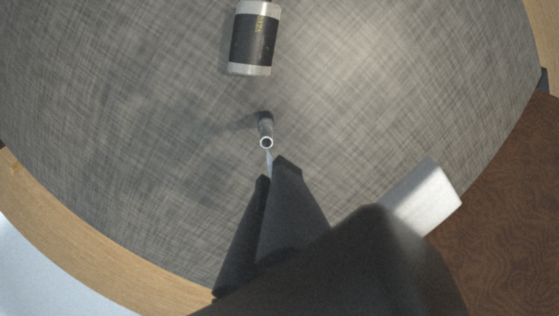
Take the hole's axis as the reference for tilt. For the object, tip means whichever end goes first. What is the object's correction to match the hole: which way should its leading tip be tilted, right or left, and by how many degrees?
Right, 6 degrees
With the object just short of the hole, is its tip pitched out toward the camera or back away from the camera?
Back away from the camera
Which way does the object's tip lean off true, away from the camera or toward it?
Away
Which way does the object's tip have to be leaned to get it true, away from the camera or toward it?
Toward
